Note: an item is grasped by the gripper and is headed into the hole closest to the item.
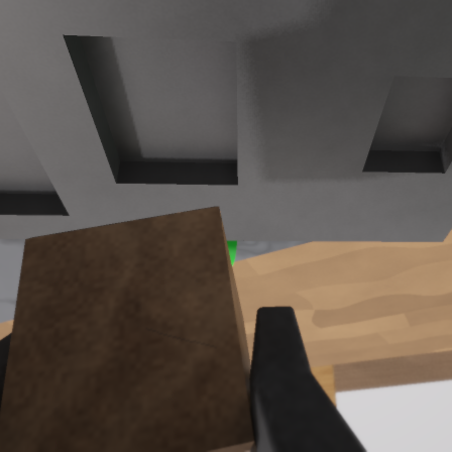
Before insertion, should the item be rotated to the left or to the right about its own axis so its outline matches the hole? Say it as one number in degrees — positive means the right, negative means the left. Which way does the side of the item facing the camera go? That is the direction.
5

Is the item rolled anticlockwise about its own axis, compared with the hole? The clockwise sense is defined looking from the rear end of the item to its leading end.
Yes

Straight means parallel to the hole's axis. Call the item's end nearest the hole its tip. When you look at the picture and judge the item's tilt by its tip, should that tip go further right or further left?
The tip should go further right.

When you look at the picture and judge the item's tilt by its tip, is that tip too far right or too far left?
The tip is too far left.

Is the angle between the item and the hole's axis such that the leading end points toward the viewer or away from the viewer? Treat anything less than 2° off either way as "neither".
Away

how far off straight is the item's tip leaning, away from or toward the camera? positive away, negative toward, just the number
+5°

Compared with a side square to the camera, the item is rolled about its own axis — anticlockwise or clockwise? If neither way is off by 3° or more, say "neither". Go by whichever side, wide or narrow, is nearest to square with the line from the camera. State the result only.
Anticlockwise

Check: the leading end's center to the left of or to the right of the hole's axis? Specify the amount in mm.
Right, 3 mm

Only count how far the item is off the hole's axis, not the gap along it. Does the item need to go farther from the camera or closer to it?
Closer to the camera, by 8 mm.

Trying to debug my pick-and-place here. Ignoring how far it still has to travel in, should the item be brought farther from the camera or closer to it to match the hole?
Closer

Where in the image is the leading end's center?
[156, 283]

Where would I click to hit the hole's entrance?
[166, 124]

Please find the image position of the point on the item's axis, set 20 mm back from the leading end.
[160, 365]

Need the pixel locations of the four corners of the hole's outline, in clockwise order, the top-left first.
[62, 34], [236, 41], [237, 185], [115, 183]

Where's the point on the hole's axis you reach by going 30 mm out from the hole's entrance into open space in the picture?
[153, 216]

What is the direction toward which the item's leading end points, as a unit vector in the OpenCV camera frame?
[-0.19, -0.79, 0.58]

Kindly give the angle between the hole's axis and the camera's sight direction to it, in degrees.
47°

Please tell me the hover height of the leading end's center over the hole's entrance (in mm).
43 mm

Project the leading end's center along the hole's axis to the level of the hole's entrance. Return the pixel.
[173, 144]

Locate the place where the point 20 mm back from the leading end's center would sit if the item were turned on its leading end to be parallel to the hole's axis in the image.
[145, 368]

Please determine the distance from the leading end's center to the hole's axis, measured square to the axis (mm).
8 mm
